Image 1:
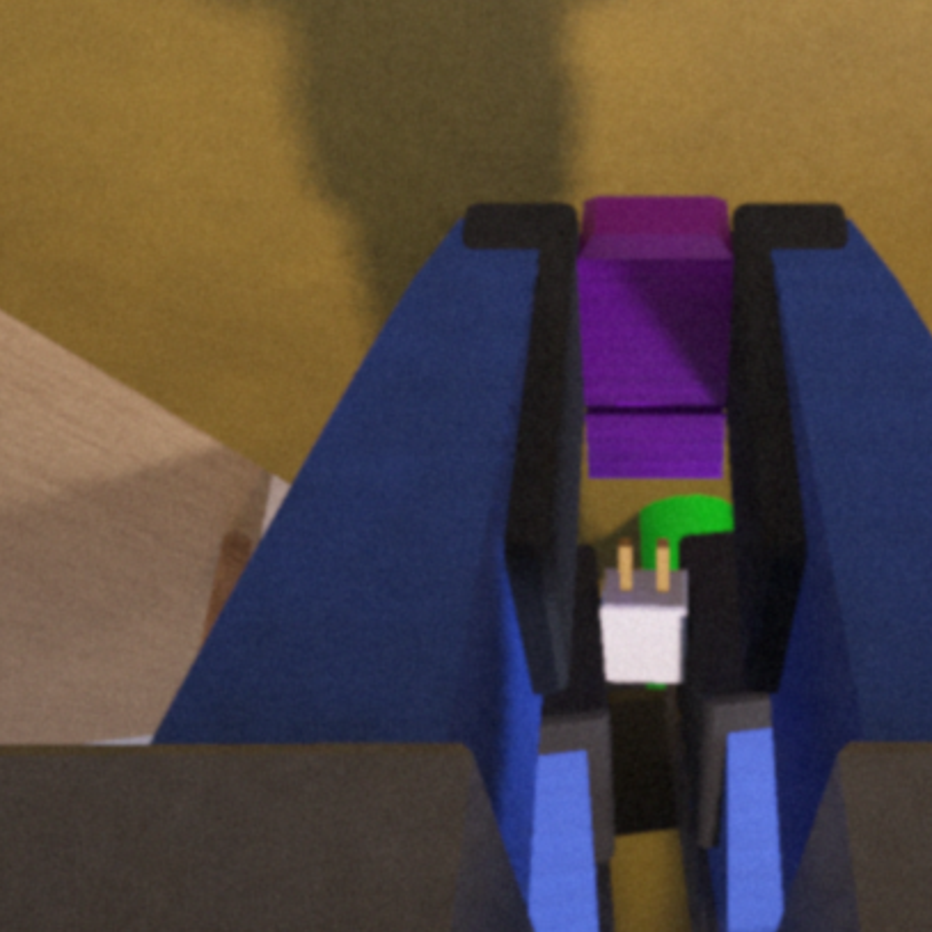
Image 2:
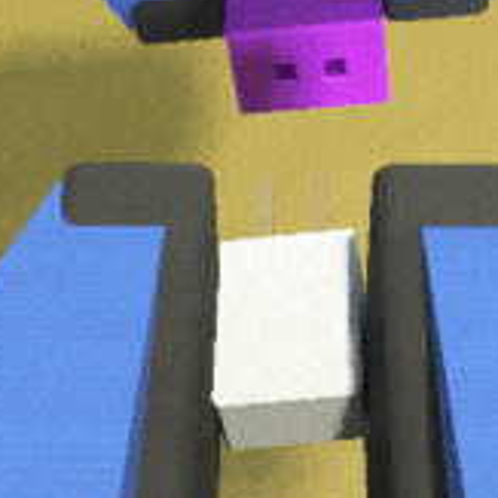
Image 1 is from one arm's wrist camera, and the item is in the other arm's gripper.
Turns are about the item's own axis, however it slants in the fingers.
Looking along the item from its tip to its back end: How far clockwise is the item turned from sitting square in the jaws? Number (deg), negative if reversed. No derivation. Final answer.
8

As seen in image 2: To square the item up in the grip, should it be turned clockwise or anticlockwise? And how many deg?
8° clockwise

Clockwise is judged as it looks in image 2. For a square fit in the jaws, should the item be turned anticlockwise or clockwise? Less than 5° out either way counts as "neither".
Clockwise
